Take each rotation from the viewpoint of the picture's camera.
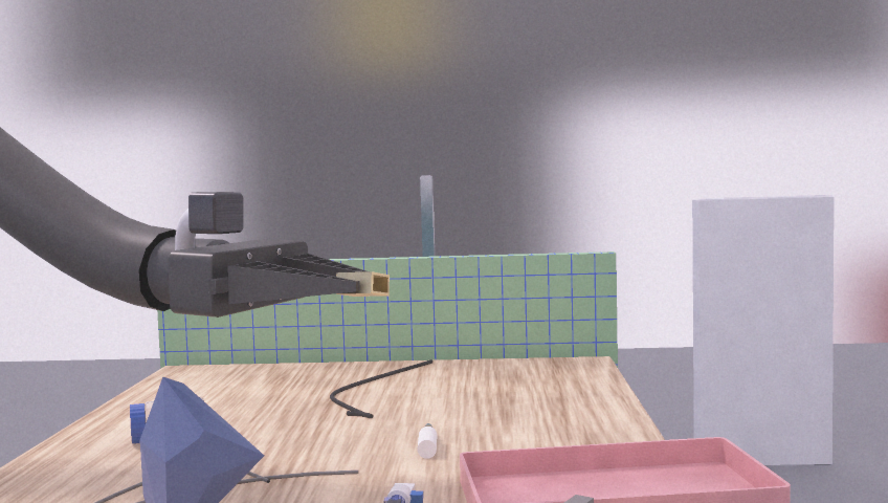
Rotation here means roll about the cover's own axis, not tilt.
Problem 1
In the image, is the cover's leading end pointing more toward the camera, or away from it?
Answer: toward
